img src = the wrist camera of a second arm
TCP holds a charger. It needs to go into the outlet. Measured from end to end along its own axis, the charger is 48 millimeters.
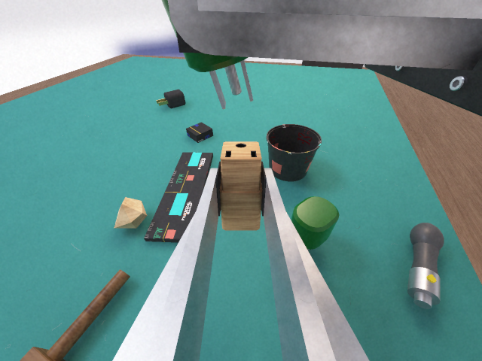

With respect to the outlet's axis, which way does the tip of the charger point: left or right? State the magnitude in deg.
15 degrees right
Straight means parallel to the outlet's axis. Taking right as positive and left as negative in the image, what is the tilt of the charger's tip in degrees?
15°
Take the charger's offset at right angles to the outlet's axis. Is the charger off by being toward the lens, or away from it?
Away from the lens, 3.1 mm.
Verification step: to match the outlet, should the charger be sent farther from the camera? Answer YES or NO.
NO
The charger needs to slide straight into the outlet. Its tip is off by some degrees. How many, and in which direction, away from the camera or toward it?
12 degrees, away from the camera.
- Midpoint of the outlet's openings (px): [240, 149]
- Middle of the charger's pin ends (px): [237, 98]
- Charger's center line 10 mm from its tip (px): [231, 76]
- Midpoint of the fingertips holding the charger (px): [185, 5]
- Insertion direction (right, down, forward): [0.00, 0.84, 0.54]
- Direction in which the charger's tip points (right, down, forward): [0.26, 0.69, 0.67]
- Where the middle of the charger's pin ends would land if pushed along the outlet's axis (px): [237, 147]
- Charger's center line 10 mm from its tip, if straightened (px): [237, 74]
